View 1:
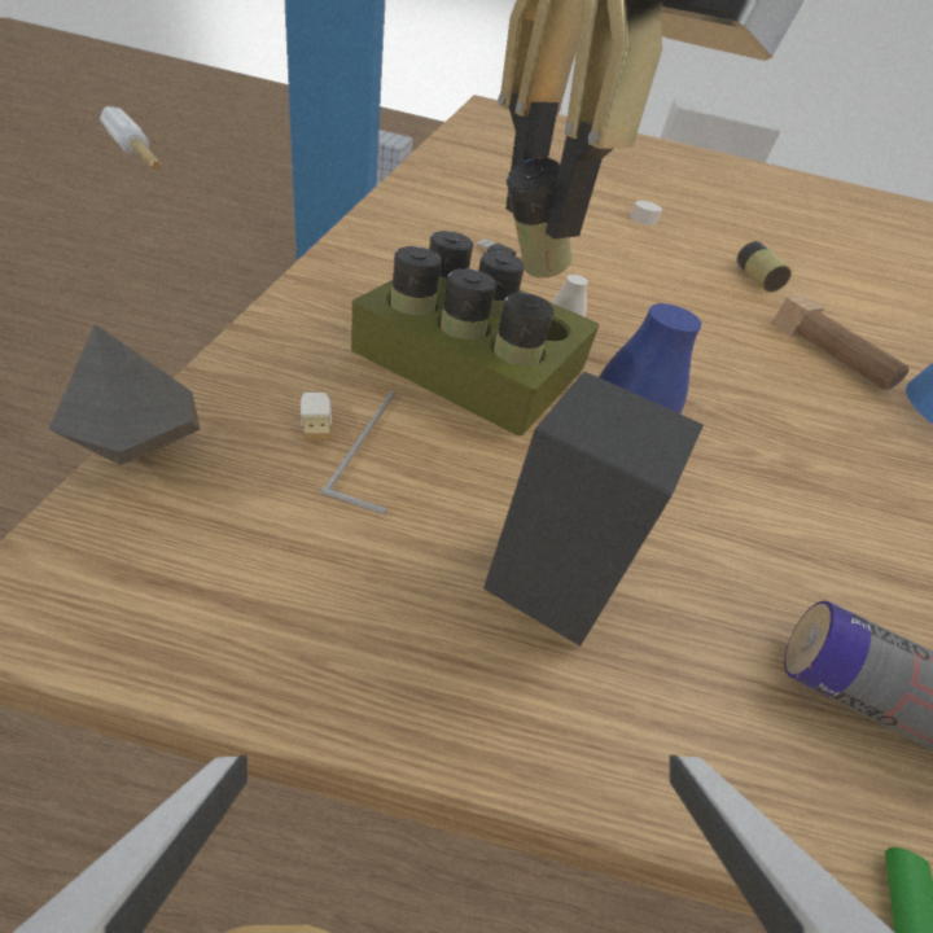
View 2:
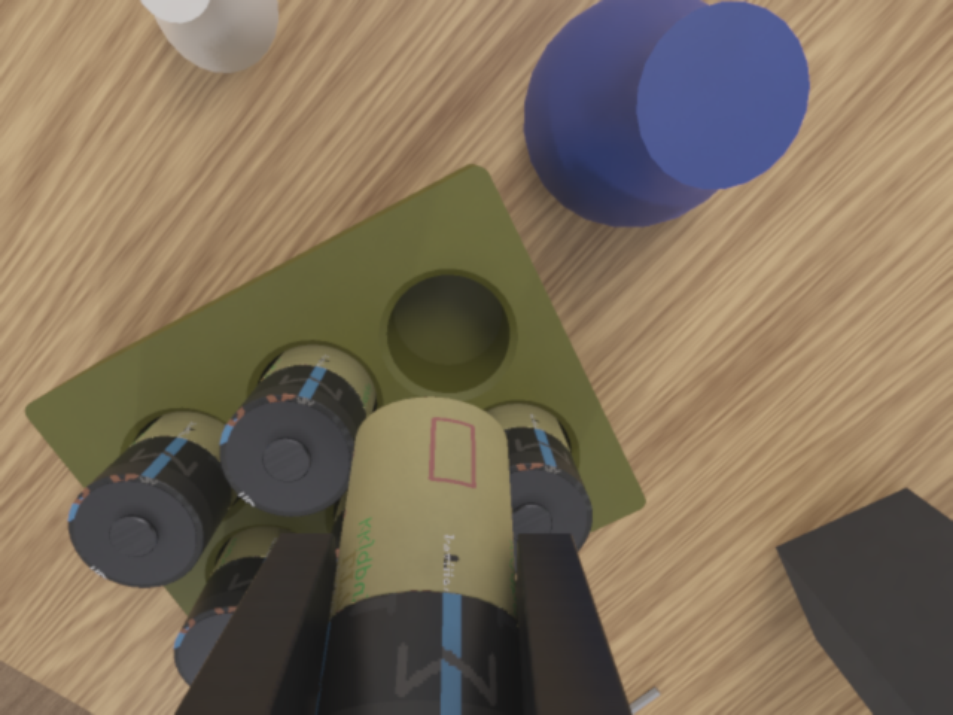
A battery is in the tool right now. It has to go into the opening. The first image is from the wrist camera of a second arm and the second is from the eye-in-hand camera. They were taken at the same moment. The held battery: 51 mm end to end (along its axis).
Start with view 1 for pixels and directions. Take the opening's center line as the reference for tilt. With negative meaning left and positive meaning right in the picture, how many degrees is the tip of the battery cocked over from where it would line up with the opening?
20°
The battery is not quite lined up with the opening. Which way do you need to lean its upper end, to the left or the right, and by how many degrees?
To the right, 20°
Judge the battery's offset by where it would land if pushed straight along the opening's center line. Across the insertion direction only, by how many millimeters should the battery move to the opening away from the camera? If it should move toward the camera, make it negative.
+4 mm
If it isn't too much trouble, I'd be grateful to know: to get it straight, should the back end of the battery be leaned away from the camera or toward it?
Away
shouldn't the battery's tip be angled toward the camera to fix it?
yes
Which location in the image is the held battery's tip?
(547, 262)
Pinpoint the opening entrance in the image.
(544, 326)
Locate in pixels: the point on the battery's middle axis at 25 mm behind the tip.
(541, 220)
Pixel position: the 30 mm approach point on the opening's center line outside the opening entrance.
(558, 278)
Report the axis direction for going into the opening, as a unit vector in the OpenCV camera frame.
[-0.16, 0.71, 0.69]
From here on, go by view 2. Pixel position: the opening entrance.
(448, 337)
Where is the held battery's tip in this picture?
(431, 445)
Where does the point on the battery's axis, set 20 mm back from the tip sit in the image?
(427, 552)
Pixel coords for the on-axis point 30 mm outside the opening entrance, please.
(449, 383)
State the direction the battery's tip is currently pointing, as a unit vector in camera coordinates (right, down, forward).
[-0.02, -0.71, 0.71]
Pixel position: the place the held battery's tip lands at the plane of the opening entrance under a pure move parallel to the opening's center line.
(435, 372)
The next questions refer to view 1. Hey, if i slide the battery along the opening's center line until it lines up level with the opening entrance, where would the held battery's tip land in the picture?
(530, 325)
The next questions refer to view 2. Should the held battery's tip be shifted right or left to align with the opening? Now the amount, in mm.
Right, 3 mm
